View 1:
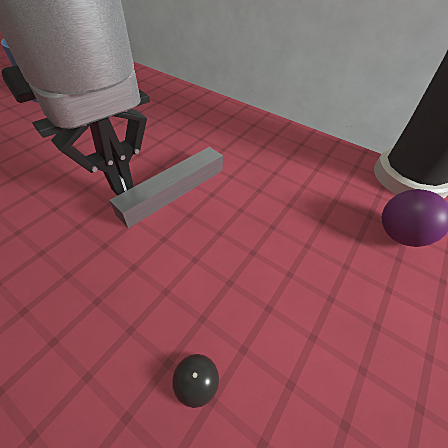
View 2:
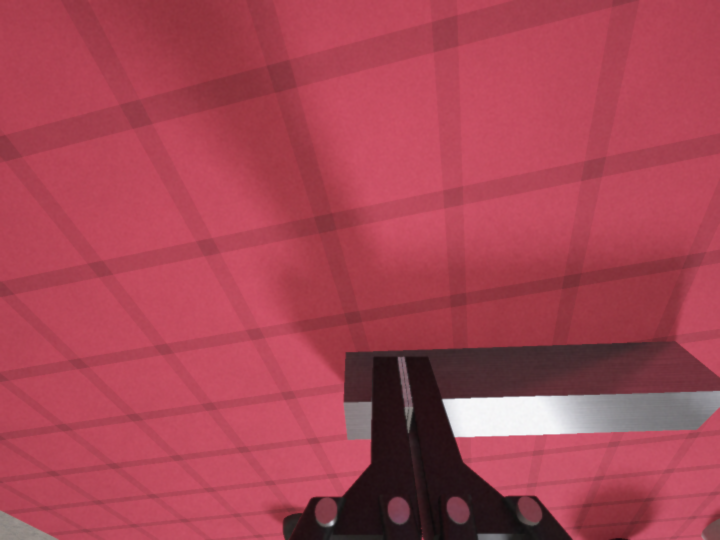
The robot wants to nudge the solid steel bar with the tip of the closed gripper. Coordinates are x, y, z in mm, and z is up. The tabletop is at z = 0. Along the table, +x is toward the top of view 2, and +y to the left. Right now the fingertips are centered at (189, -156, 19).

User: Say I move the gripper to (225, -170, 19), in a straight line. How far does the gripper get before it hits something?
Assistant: All the way
